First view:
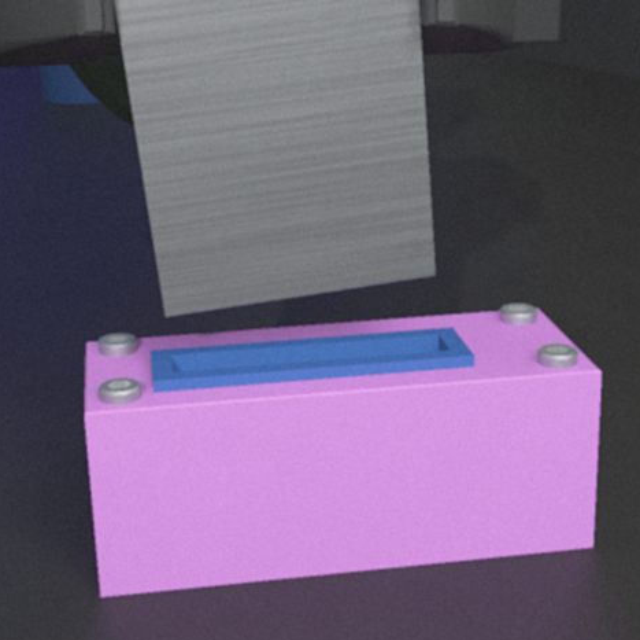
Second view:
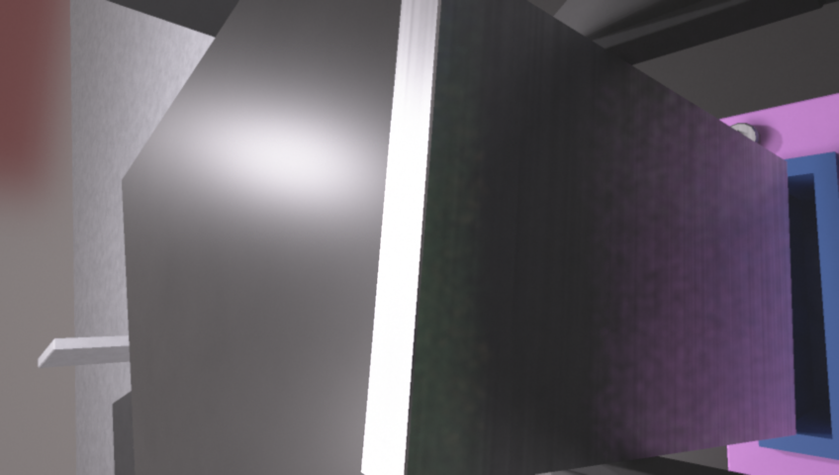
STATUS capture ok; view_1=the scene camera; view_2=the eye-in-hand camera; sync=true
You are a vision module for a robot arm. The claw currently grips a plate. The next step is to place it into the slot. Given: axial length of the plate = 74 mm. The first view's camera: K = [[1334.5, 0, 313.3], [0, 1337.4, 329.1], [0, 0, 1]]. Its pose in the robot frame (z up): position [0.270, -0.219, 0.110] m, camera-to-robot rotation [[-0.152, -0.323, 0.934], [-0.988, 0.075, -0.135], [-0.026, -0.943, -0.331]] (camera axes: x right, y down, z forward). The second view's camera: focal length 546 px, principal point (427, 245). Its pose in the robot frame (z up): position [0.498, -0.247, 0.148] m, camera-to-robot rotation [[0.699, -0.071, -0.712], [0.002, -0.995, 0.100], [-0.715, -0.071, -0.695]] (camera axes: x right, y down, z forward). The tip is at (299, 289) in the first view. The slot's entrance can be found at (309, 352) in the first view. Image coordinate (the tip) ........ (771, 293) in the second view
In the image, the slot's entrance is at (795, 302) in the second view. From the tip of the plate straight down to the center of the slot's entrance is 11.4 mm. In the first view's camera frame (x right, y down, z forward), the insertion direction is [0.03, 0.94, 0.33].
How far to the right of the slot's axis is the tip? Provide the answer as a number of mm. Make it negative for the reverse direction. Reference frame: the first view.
-1.4
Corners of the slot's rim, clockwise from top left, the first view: (170, 355), (438, 334), (450, 350), (172, 372)
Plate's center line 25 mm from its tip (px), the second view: (696, 275)
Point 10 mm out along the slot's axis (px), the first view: (308, 294)
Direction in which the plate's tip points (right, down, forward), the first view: [0.10, 0.89, 0.44]
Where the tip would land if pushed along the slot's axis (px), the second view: (788, 293)
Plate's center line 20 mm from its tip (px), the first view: (286, 171)
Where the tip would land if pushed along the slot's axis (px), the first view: (301, 355)
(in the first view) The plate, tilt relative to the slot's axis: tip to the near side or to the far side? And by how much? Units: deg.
7° to the far side
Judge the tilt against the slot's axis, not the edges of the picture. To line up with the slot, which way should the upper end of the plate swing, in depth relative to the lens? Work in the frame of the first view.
Away from the lens
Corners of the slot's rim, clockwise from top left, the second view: (762, 179), (813, 172), (832, 439), (778, 431)
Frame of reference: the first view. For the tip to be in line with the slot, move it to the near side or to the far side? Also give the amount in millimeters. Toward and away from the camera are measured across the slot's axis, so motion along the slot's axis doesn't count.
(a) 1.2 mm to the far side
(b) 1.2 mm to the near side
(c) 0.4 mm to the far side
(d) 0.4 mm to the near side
a
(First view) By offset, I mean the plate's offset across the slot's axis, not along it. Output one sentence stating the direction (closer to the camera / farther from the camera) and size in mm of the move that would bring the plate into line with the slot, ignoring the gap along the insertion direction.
Move it 1.2 mm farther from the camera.
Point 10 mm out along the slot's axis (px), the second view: (780, 302)
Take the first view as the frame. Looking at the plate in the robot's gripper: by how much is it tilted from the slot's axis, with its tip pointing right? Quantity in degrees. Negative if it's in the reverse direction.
4
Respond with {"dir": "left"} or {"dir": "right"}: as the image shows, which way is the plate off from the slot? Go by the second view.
{"dir": "left"}
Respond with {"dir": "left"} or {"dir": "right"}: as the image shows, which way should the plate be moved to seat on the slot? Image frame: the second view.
{"dir": "right"}
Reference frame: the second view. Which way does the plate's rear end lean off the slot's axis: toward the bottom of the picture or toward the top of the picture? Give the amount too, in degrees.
5° up
